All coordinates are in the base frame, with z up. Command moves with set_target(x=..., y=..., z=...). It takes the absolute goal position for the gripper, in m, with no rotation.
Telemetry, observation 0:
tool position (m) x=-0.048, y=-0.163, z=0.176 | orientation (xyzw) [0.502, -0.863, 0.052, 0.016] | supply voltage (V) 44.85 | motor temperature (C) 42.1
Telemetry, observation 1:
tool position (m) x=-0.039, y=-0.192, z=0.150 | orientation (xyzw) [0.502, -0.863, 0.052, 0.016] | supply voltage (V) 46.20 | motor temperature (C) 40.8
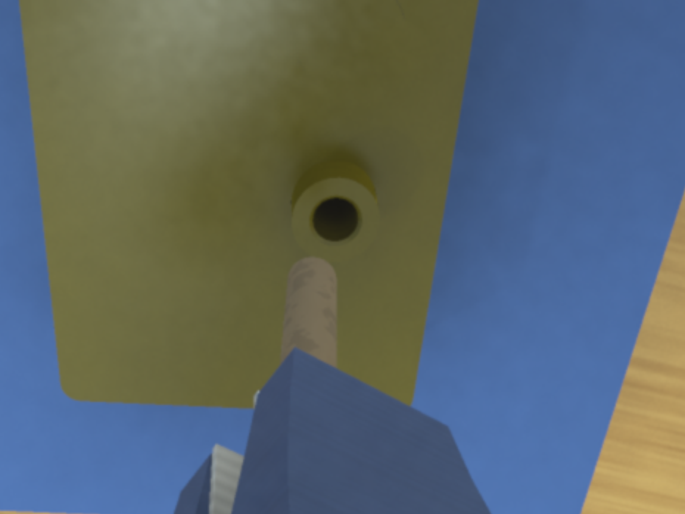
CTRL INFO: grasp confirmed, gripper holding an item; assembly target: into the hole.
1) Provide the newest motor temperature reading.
40.8 C
